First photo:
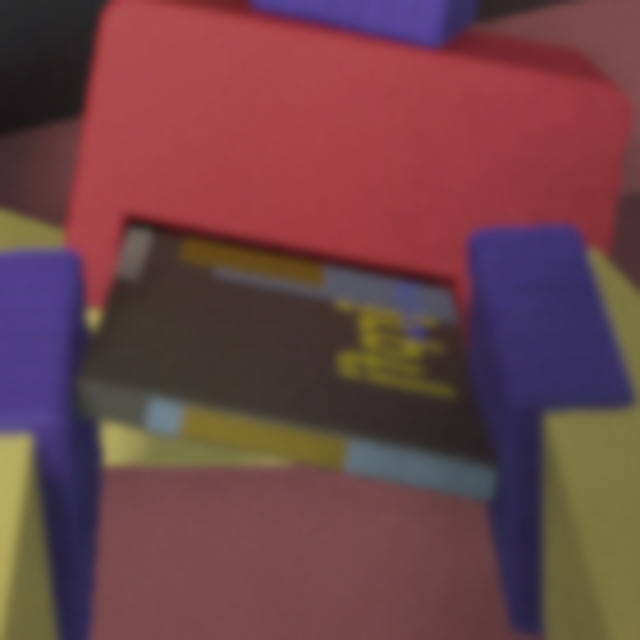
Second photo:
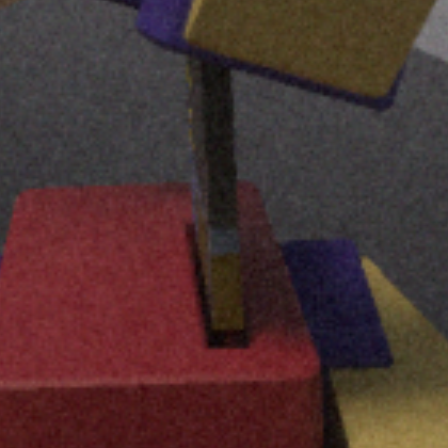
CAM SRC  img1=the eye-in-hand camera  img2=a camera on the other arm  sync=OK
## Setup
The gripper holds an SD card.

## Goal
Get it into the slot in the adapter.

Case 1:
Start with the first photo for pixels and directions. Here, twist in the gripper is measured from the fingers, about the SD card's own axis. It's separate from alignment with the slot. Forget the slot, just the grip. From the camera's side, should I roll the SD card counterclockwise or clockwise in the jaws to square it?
counterclockwise
